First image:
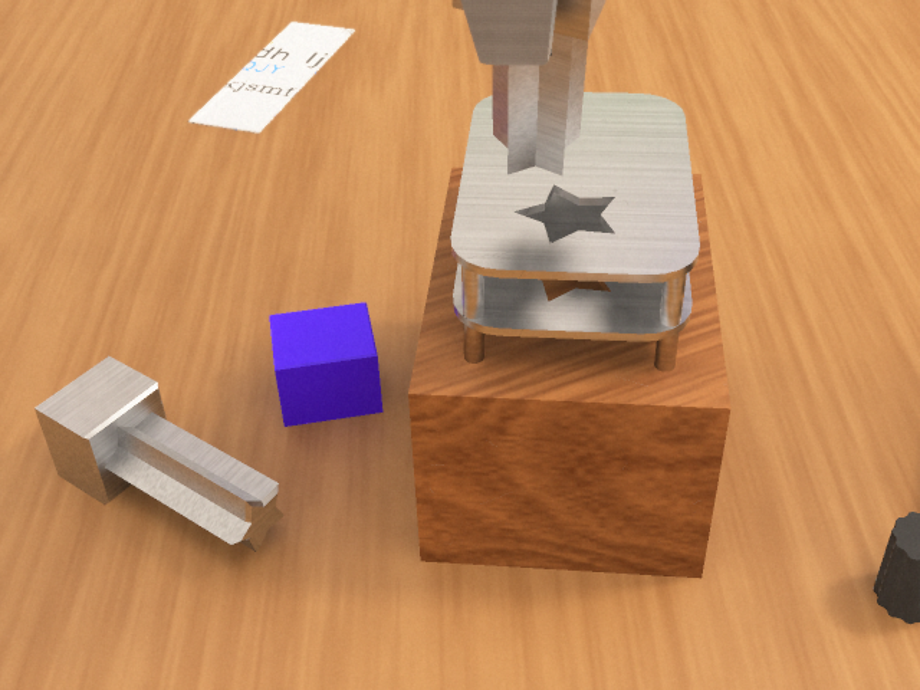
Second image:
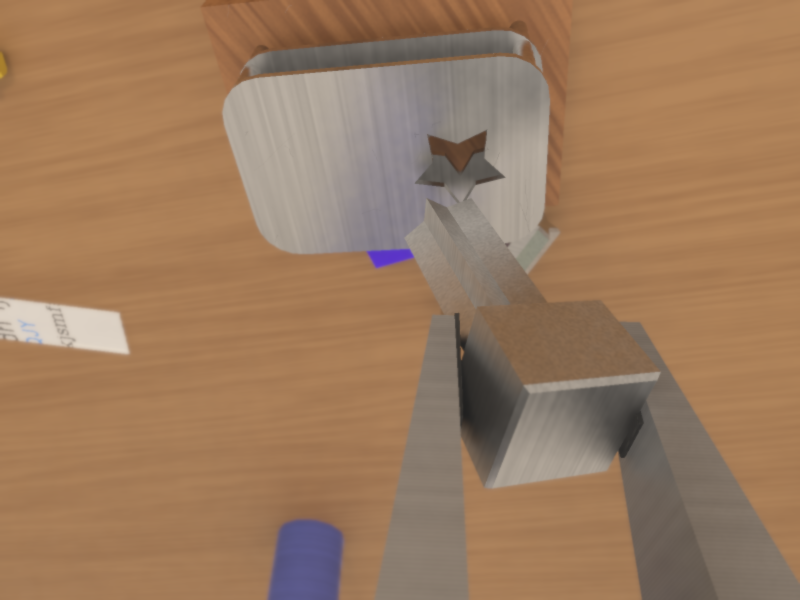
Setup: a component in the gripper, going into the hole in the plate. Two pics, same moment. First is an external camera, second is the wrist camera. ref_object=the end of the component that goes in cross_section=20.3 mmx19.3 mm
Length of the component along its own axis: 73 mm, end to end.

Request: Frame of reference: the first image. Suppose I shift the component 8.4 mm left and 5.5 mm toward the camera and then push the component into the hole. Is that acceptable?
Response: No. That move goes the wrong way. Tilt the component's rear end 19.6 degrees away from the camera, pivoting on its leading end. Twist it 16.3 degrees counterclockwise, as seen from its rear end. Shift the component 8.4 mm right and 5.5 mm toward the camera. Then push it straight in.
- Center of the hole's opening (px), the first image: [569, 213]
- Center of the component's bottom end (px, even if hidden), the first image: [535, 149]
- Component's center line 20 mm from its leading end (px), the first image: [538, 89]
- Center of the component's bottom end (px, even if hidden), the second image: [440, 224]
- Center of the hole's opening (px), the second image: [458, 167]
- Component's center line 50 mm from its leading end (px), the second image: [519, 350]
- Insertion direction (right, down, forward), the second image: [0.06, -0.68, 0.73]
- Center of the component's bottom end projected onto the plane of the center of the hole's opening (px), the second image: [441, 194]
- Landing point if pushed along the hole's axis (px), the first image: [534, 200]
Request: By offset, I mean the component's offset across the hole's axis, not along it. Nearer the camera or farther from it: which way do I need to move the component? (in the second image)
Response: Nearer the camera.
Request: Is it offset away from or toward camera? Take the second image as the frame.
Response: Away
